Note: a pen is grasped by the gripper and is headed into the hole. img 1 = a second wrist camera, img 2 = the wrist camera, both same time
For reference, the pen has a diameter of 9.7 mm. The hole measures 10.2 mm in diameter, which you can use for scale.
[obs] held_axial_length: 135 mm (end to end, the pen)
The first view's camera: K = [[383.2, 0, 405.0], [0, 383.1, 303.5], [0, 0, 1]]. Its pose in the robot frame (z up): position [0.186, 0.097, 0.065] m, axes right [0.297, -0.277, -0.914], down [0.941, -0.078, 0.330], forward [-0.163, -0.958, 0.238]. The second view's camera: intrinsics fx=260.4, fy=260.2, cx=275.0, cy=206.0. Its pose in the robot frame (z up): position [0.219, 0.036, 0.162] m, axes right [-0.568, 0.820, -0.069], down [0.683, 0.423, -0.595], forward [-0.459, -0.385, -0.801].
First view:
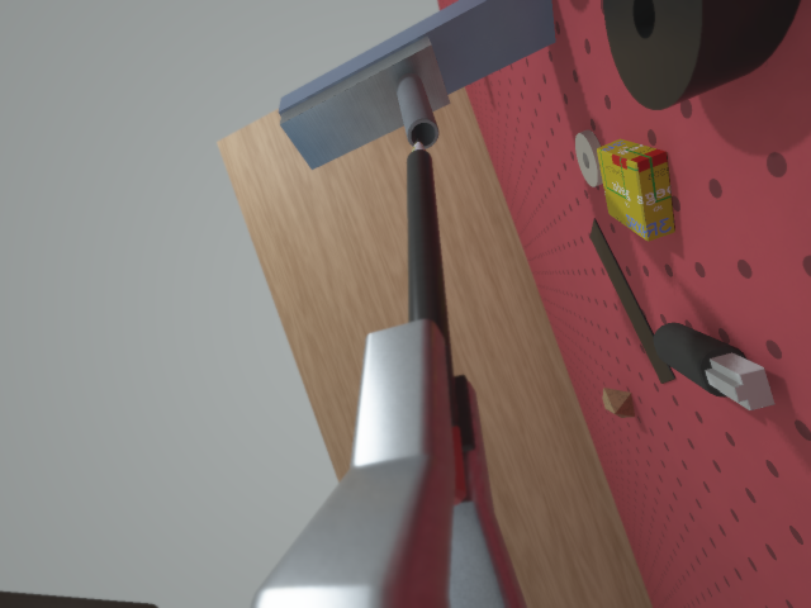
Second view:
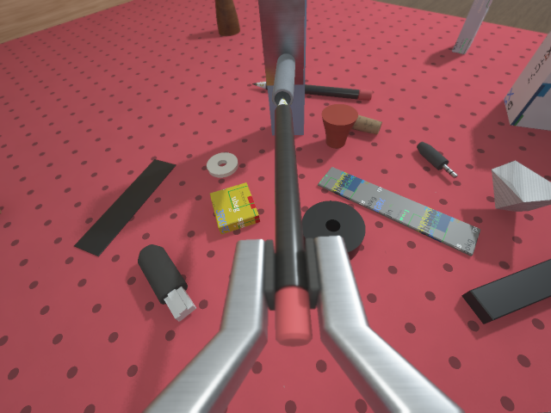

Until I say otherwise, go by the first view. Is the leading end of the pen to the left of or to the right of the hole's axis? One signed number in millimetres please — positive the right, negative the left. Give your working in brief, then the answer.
Leading end at x=418, y=139, hole at x=423, y=134
Gap along the axis ≈ 1.7 mm
Pushed straight in, it lands at x=417, y=137
Its miss has a component of 6.1 px to the left
Scale that way ≈ 2.48 px/mm
Offset = 6.1 / 2.48 = 2.5 mm
Answer: -2.5
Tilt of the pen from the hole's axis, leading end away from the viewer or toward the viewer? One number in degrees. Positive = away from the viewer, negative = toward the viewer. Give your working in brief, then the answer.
Leading end at x=418, y=139
50 mm back along its center line: x=422, y=211
If it were straight, that would be at x=439, y=216
The difference has a component of 9.1 px toward the viewer
At about 2.45 px/mm, that's 9.1 / 2.45 = 3.7 mm
Its back end leans asin(3.7 / 50) = 4° that way, so its leading end points away from the viewer
Answer: 4
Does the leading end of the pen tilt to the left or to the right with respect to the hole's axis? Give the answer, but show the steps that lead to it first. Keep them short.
Leading end at x=418, y=139
50 mm back along its center line: x=422, y=211
If it were straight, that would be at x=439, y=216
The difference has a component of 14.7 px to the left
At about 3.12 px/mm, that's 14.7 / 3.12 = 4.7 mm
Its back end leans asin(4.7 / 50) = 5° that way, so its leading end points to the right
Answer: right
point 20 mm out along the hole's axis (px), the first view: x=430, y=161
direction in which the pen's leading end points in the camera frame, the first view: [0.00, -0.75, 0.66]
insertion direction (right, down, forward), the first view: [-0.12, -0.77, 0.63]
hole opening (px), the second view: x=282, y=99
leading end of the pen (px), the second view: x=282, y=96
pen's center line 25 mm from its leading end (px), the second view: x=283, y=118
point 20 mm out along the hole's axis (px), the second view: x=280, y=118
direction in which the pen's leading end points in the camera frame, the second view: [0.00, -0.75, 0.66]
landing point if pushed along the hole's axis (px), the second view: x=282, y=95
